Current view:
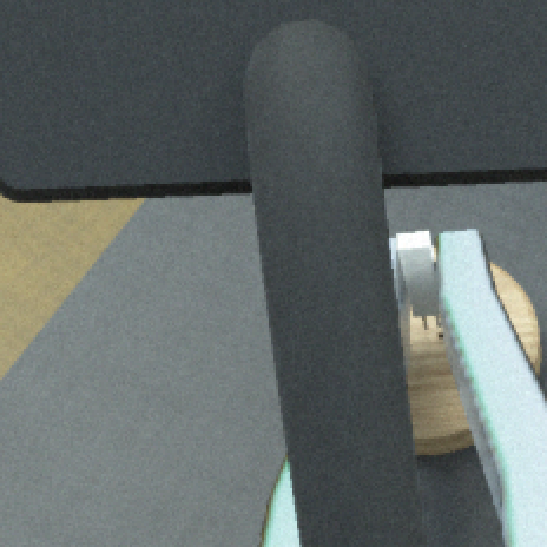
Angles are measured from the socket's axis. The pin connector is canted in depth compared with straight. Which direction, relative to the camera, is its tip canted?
Toward the camera
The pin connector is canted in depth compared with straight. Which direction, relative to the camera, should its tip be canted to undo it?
Away from the camera
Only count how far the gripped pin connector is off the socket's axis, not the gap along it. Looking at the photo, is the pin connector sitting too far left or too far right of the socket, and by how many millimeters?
Too far left, 2 mm
